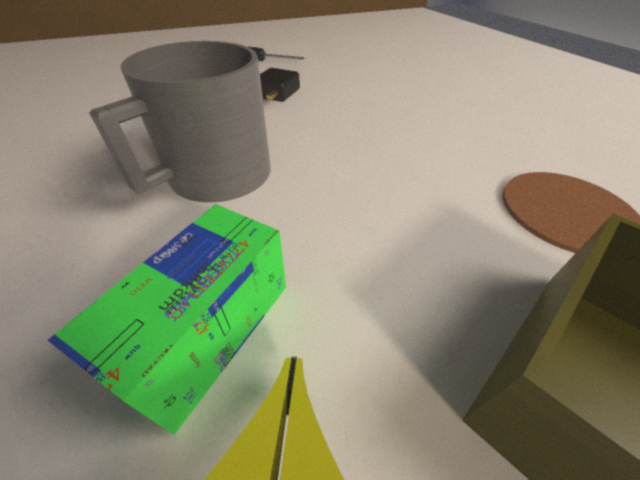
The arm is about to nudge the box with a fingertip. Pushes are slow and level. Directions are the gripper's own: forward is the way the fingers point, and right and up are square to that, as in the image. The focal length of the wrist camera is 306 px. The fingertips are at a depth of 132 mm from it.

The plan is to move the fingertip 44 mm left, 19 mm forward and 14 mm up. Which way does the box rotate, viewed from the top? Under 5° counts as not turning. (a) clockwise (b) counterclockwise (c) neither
c
